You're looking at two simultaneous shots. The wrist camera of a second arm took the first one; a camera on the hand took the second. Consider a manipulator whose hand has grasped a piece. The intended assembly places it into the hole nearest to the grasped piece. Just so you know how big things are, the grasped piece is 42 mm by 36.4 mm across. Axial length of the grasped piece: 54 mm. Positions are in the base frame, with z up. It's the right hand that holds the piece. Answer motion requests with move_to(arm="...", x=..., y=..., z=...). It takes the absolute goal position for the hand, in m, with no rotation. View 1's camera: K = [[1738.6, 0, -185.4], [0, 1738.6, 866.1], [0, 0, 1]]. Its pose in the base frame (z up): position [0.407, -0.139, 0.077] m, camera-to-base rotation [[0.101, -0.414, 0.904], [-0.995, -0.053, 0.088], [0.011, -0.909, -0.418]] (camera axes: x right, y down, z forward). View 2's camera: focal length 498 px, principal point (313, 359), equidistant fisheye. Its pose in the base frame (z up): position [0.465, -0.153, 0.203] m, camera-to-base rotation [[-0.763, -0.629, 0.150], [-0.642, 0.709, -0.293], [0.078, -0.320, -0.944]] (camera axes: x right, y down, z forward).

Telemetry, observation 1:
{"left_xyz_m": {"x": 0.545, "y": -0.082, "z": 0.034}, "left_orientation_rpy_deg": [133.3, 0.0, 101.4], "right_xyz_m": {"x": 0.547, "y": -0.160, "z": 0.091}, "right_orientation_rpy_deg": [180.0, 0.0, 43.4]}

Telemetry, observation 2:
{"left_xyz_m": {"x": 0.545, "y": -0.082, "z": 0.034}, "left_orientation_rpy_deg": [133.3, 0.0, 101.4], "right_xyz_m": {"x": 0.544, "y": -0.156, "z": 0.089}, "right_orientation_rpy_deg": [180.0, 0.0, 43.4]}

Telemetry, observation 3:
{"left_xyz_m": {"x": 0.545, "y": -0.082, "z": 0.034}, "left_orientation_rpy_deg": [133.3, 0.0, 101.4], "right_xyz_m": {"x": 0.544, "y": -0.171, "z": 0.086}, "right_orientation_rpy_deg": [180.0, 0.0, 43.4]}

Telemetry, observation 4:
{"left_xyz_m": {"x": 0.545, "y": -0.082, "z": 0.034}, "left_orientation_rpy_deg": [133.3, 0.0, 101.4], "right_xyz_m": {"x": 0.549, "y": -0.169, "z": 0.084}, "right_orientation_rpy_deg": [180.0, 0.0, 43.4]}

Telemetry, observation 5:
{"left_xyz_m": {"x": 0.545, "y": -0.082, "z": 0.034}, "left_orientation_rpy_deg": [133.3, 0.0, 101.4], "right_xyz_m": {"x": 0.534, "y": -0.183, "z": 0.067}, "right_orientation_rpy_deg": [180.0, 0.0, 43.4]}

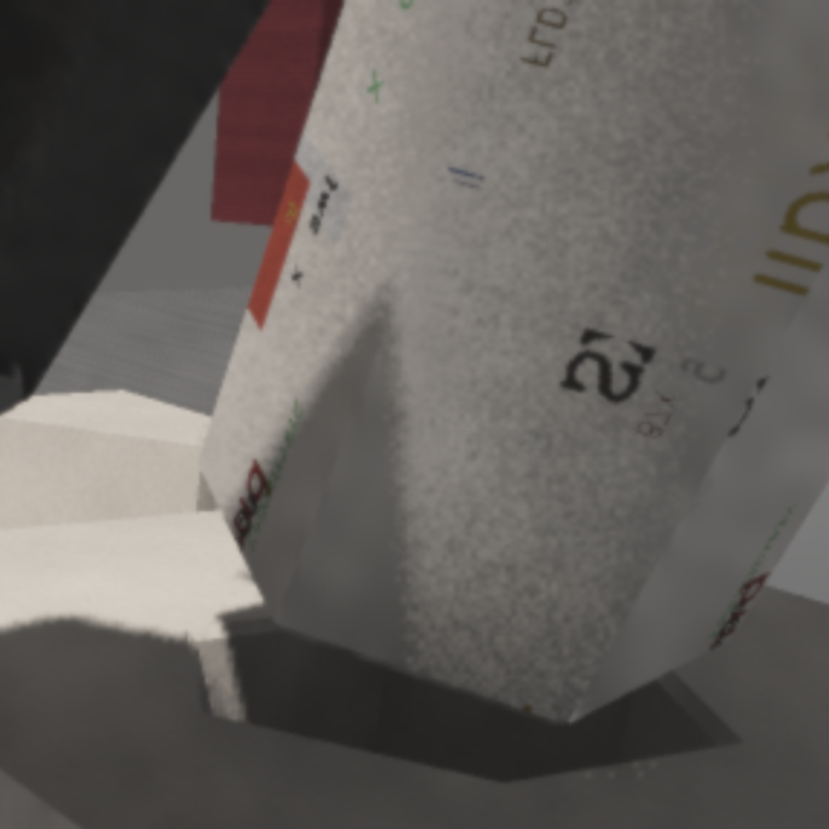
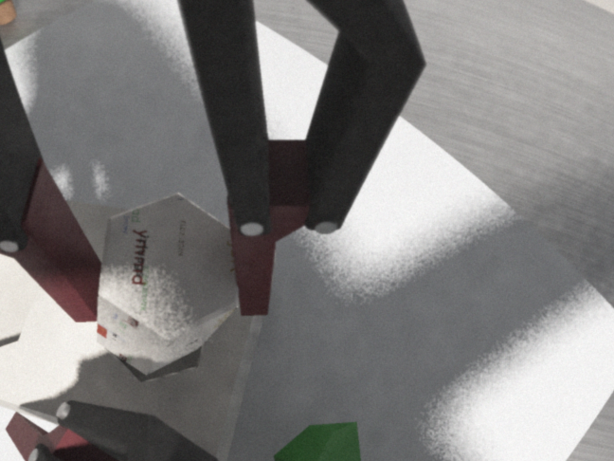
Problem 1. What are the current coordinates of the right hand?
{"x": 0.534, "y": -0.183, "z": 0.067}
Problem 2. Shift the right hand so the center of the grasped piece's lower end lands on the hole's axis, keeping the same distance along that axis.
move_to(arm="right", x=0.533, y=-0.184, z=0.067)
